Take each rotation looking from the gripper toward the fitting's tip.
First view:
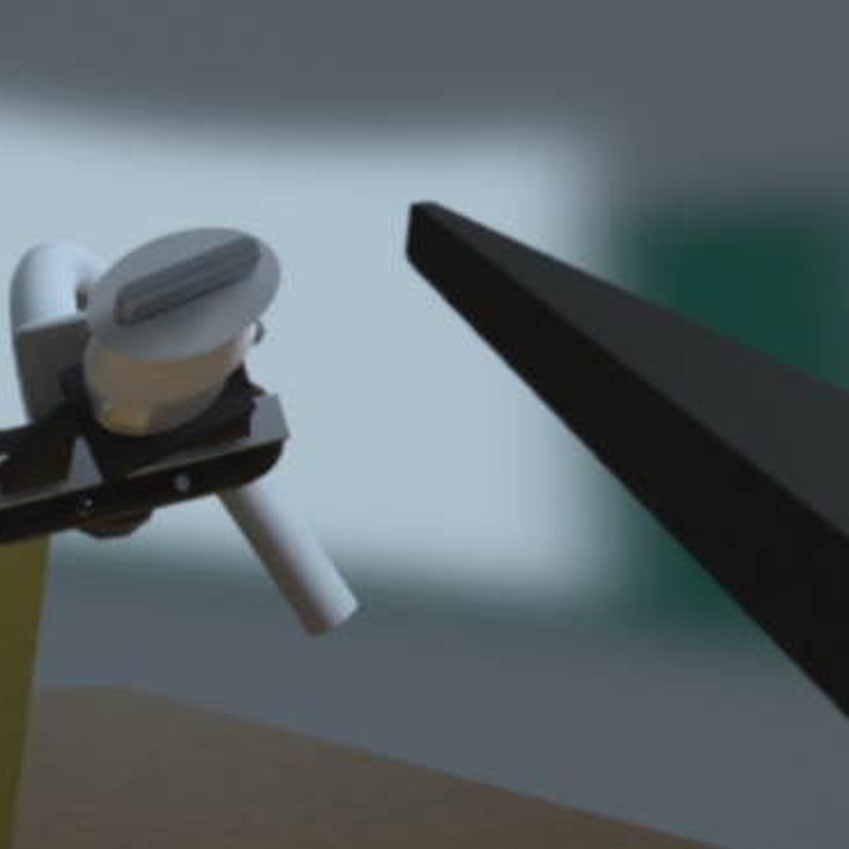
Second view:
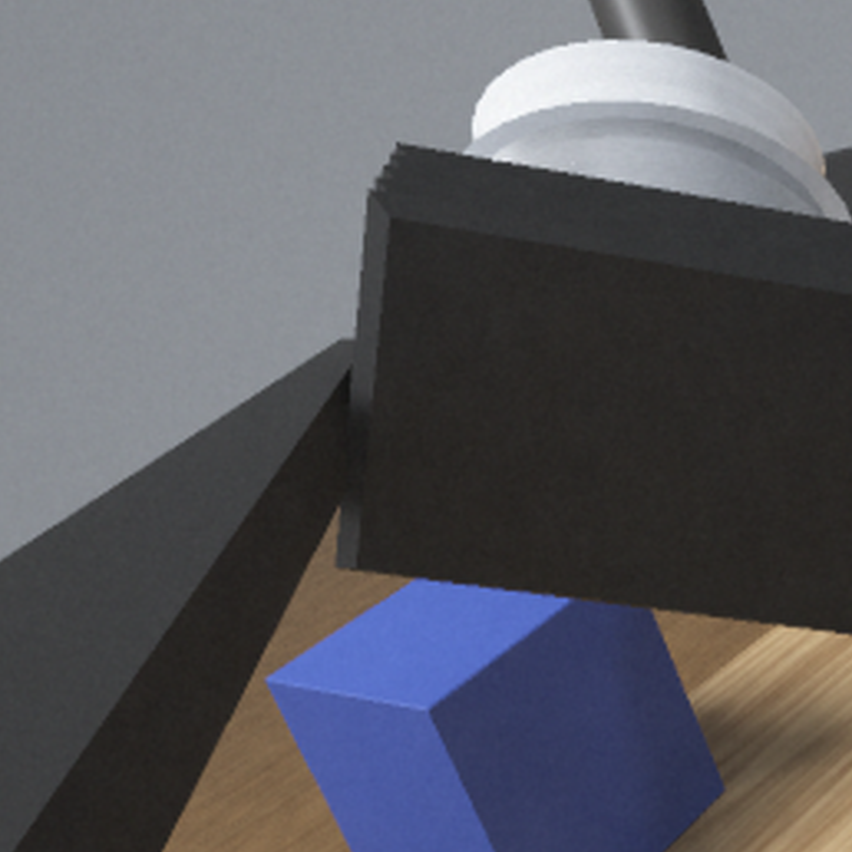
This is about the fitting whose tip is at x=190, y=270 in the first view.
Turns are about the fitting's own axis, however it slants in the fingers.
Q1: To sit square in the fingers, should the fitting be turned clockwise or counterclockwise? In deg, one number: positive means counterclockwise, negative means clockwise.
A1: +11
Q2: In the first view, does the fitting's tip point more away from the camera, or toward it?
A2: Toward
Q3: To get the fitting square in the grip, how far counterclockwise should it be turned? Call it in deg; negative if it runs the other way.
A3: +11
